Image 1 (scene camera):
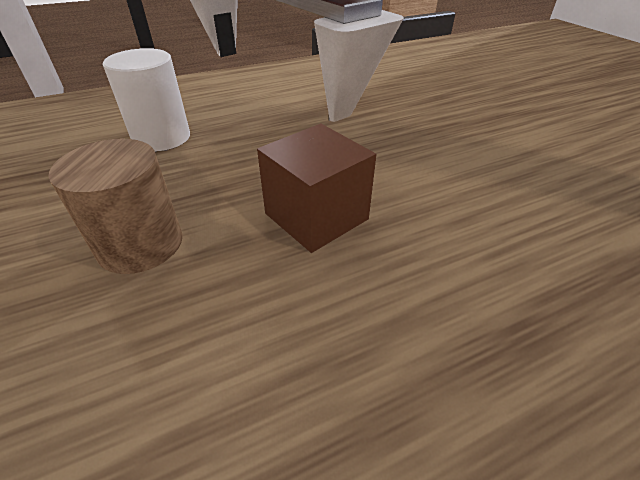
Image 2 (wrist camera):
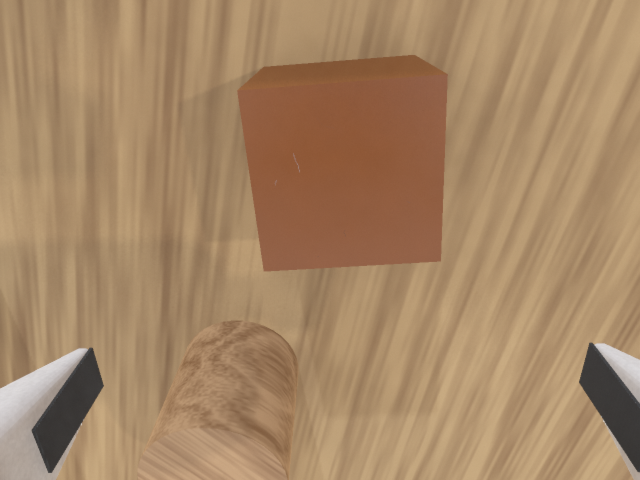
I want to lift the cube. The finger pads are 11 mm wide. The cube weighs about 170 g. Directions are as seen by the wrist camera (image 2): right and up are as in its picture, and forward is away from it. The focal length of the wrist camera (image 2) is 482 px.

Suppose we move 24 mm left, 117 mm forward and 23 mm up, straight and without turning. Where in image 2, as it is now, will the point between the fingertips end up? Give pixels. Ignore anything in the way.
(276, 251)

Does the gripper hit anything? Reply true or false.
true

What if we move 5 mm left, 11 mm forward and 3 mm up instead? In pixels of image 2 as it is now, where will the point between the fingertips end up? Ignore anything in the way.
(314, 342)

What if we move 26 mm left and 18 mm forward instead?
(237, 346)
